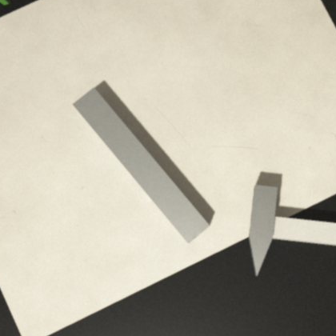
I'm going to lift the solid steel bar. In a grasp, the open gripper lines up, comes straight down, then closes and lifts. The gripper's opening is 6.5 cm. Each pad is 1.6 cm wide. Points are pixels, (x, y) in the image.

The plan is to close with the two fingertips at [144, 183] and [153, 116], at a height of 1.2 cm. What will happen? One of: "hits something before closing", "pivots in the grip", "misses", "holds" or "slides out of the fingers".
hits something before closing
